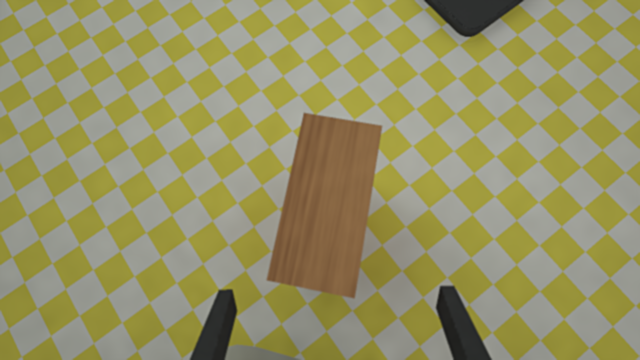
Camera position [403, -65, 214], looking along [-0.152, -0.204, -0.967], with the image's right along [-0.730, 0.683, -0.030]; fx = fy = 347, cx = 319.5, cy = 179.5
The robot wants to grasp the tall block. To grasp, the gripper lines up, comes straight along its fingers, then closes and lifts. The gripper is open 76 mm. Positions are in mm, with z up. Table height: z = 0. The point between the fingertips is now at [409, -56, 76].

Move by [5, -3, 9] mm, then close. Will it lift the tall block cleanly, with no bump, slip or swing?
No

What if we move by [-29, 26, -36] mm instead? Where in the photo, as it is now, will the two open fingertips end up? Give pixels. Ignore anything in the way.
[335, 292] and [497, 289]

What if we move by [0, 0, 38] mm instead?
[198, 312] and [480, 307]
